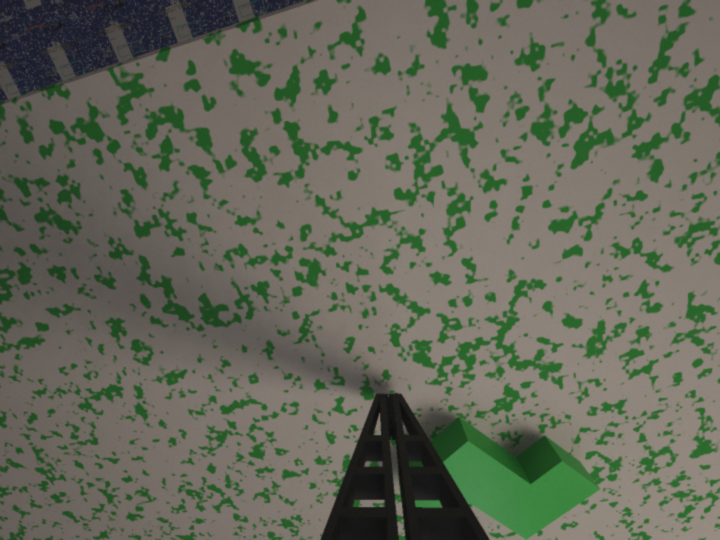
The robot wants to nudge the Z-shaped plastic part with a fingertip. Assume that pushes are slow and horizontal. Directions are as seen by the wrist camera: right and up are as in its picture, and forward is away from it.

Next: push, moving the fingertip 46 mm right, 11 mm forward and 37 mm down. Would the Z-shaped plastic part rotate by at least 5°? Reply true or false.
false
